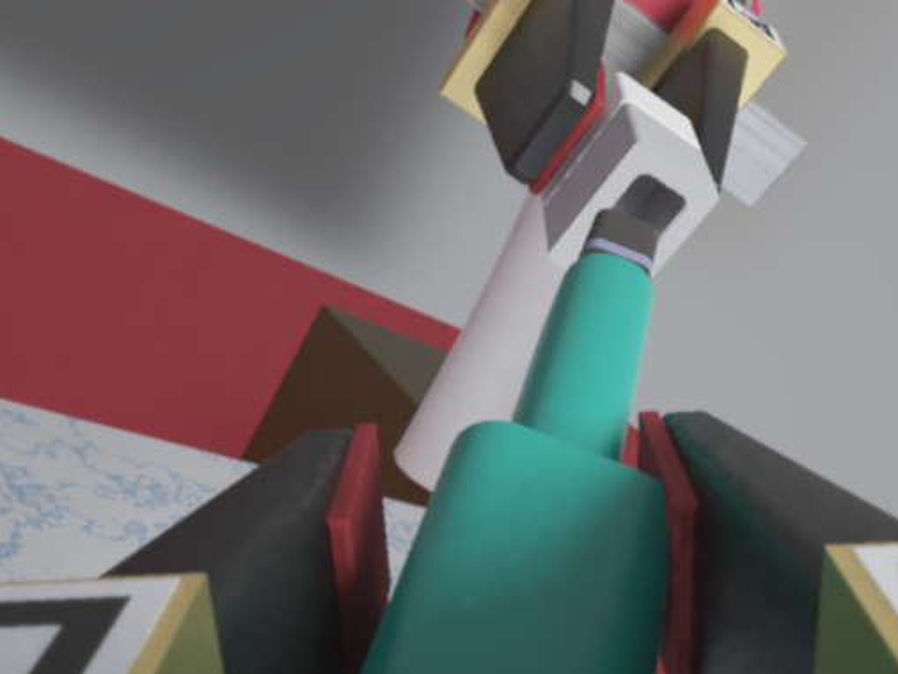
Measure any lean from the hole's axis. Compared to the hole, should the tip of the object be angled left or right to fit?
Left.

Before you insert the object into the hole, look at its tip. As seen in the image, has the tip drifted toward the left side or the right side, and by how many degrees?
The right side, 12.9 degrees

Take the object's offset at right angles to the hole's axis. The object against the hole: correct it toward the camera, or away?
away

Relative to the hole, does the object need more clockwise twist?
Yes.

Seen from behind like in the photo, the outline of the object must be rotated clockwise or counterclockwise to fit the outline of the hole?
clockwise

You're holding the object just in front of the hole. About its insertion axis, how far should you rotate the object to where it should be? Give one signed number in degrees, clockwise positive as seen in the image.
+16.8°

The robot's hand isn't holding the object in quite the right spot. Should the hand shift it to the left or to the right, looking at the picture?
It should shift it to the right.

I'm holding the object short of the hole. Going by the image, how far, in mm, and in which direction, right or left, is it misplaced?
3.8 mm, left

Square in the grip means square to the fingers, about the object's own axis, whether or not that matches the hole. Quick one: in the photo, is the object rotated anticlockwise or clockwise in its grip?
It's rotated clockwise in its grip.

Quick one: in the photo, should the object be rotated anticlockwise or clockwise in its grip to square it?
It should be rotated anticlockwise in its grip.

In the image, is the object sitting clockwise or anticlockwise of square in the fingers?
clockwise
